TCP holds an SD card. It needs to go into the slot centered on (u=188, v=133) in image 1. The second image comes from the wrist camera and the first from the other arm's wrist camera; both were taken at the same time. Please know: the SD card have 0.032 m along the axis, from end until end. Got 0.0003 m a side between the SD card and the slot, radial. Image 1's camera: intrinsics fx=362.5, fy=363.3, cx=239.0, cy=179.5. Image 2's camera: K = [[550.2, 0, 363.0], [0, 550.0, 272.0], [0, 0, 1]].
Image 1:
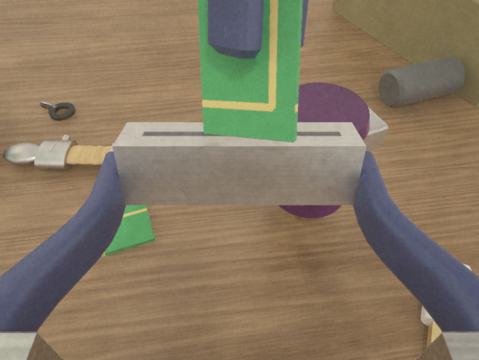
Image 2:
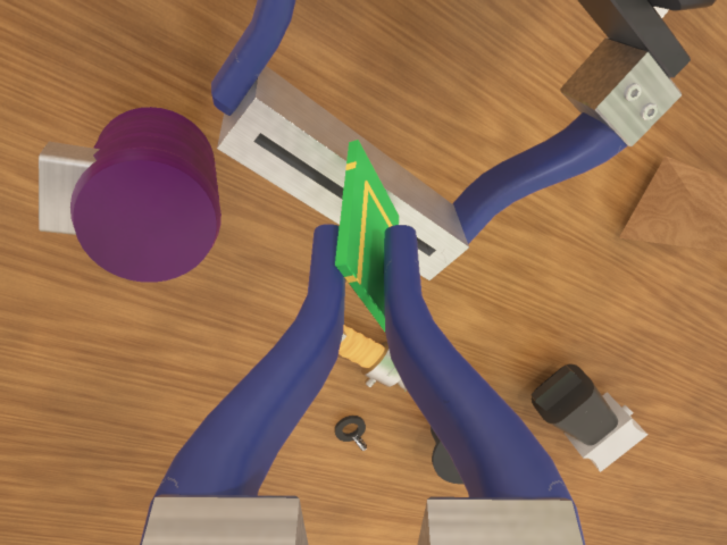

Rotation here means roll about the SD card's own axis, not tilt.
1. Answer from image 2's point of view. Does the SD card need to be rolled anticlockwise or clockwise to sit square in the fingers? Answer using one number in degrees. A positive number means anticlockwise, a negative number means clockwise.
-23

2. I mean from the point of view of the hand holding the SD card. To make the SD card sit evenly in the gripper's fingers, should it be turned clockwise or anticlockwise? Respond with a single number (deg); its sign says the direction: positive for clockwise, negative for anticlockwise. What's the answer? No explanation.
23

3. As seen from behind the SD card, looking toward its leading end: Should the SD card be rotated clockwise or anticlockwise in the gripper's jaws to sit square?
Clockwise

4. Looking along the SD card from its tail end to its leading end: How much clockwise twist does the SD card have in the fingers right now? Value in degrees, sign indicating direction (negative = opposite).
-23
